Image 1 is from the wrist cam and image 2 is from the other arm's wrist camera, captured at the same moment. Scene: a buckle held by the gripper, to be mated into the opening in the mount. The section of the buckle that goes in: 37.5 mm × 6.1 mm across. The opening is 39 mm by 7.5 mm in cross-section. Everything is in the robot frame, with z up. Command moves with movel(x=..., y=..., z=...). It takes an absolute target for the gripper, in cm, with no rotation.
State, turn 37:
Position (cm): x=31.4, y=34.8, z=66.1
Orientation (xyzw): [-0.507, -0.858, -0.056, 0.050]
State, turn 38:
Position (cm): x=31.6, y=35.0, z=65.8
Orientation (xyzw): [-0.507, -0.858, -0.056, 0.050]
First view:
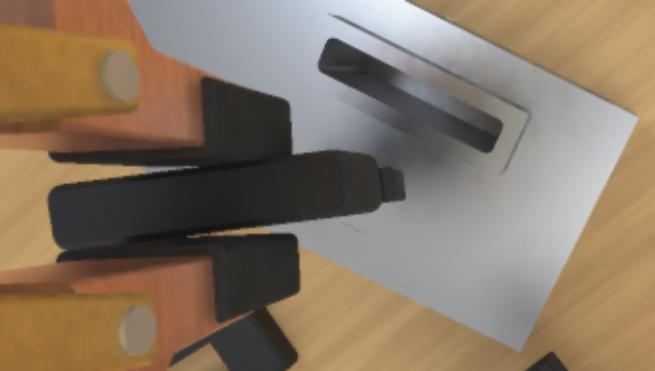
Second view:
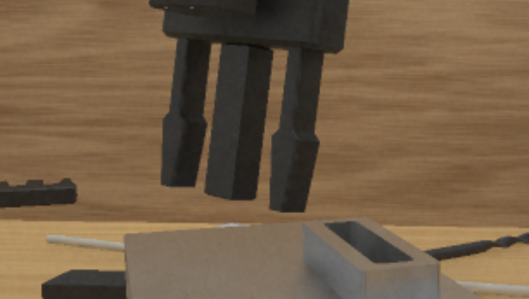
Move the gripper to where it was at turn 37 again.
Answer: movel(x=31.4, y=34.8, z=66.1)
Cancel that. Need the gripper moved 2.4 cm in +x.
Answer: movel(x=34.0, y=35.0, z=65.8)
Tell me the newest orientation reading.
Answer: [-0.507, -0.858, -0.056, 0.050]
